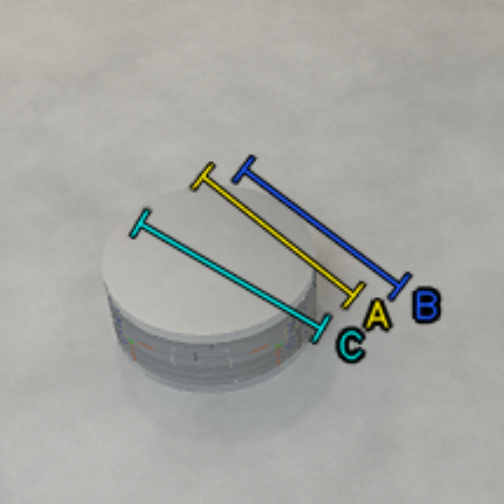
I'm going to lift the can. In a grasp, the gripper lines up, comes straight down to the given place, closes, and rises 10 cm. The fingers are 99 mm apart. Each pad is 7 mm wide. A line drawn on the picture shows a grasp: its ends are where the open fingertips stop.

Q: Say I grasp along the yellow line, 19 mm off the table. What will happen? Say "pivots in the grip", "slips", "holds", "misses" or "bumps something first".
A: slips
